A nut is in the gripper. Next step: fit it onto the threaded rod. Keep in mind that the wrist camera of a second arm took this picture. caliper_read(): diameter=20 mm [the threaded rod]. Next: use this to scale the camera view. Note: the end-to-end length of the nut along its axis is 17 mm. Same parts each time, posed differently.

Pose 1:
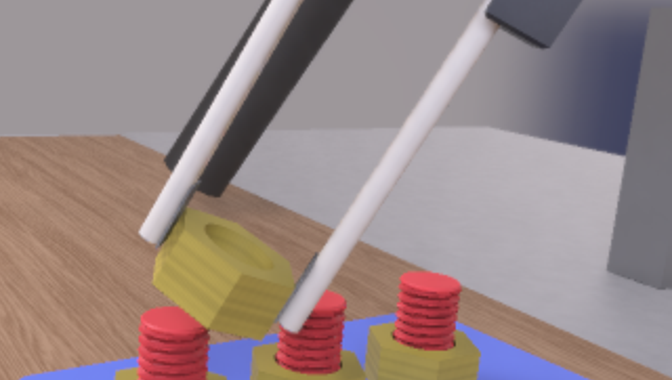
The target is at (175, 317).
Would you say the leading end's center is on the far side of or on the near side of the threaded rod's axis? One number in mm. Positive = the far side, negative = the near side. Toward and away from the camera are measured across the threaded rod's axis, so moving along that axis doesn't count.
-6

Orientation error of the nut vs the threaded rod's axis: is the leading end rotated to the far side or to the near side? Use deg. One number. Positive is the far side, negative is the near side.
5

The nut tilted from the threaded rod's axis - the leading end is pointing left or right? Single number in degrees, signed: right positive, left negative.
-26

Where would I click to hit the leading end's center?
(206, 298)

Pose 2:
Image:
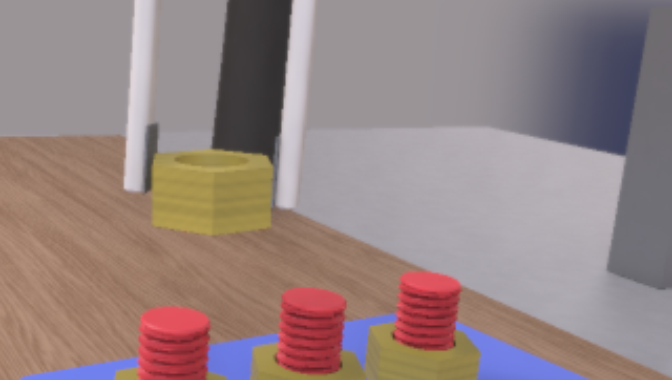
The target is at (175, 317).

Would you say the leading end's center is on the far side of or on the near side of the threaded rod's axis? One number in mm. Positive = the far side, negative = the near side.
13

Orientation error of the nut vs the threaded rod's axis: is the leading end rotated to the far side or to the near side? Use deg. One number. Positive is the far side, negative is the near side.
0

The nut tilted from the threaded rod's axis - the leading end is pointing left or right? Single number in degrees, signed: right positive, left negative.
2

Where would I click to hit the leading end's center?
(210, 219)

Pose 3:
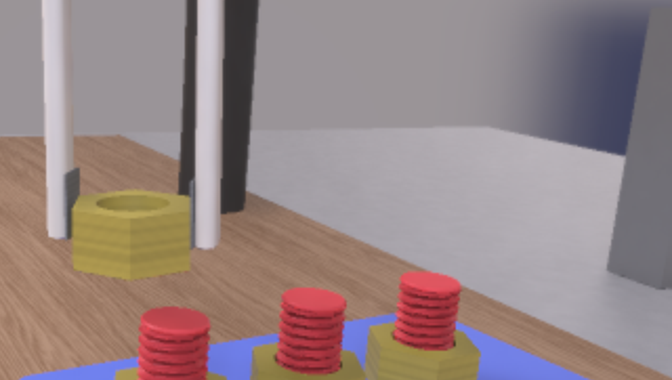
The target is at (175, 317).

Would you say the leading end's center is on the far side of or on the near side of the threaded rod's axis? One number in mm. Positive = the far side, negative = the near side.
13

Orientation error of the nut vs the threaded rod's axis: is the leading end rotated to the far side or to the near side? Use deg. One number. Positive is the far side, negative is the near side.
0

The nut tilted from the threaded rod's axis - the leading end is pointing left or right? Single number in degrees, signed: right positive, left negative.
3

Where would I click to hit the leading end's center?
(132, 261)

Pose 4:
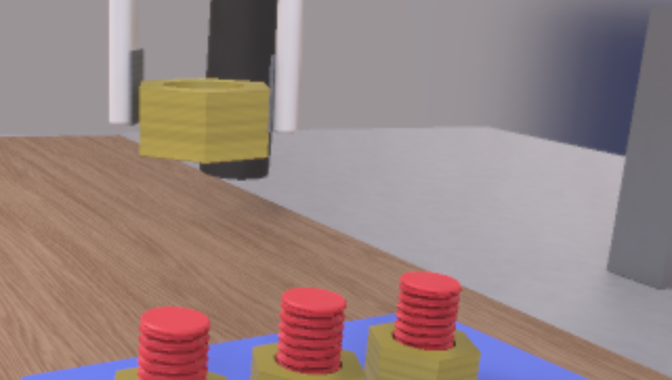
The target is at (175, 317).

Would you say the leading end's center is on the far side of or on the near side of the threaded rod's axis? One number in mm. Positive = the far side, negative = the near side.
-2

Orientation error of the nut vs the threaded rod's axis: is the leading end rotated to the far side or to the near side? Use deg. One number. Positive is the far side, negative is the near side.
0

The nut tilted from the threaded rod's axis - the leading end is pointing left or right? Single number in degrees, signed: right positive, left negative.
2

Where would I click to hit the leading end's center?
(202, 150)

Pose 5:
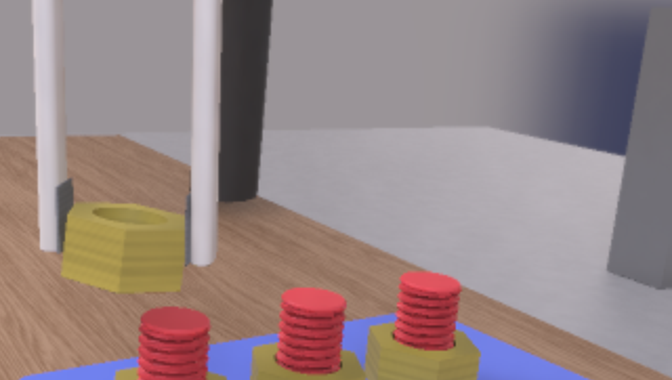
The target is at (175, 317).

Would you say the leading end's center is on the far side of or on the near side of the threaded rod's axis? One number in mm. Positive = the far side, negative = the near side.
5

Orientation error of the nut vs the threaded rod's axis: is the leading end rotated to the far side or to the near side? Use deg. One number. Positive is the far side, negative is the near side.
-3

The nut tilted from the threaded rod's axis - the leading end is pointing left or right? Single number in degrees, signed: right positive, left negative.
-4

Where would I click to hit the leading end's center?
(122, 275)

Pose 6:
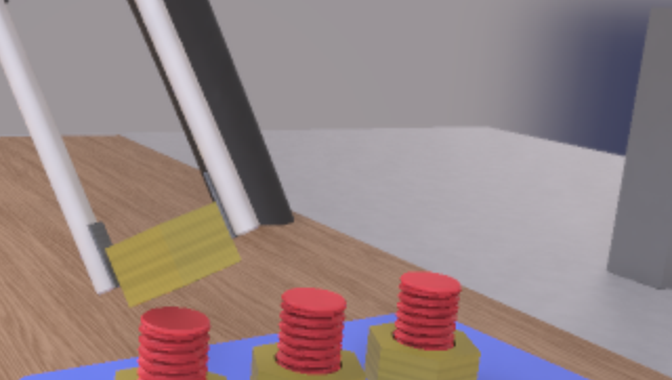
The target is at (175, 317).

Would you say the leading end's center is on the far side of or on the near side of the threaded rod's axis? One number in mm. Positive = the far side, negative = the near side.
2

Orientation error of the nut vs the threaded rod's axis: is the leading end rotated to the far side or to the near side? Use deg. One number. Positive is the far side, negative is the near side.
-16

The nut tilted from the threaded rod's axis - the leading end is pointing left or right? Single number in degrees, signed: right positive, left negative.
27

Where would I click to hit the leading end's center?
(186, 282)

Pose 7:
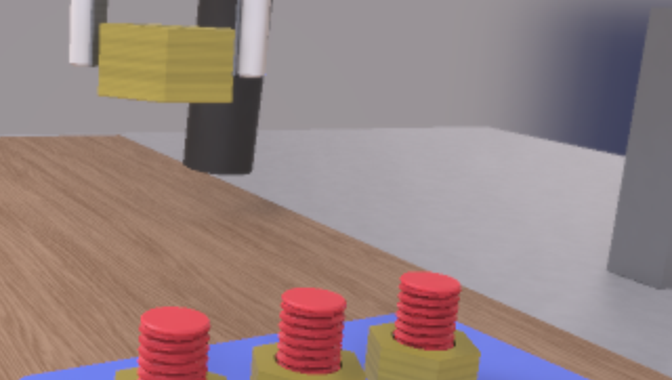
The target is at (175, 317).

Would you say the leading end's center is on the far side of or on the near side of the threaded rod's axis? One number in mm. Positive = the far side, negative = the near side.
-8

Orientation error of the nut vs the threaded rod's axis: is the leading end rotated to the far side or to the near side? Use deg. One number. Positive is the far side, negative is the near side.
-1

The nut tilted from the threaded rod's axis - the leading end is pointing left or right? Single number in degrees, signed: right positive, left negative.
0

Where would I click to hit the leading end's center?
(164, 95)

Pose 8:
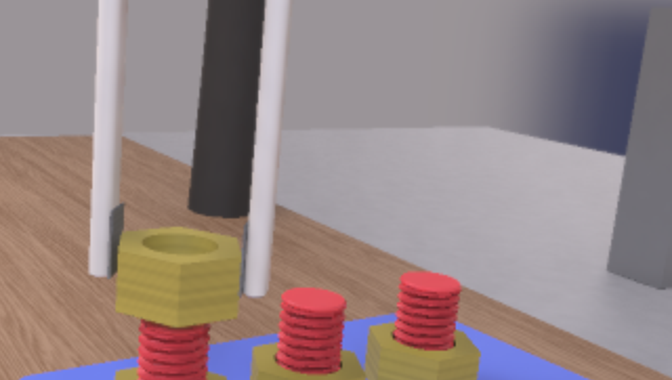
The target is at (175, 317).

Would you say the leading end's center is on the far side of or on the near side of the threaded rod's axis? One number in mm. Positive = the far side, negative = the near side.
0

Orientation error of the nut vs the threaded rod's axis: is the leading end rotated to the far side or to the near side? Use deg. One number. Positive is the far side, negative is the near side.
0

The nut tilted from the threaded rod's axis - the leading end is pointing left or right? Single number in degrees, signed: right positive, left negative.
0

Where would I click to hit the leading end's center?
(176, 304)
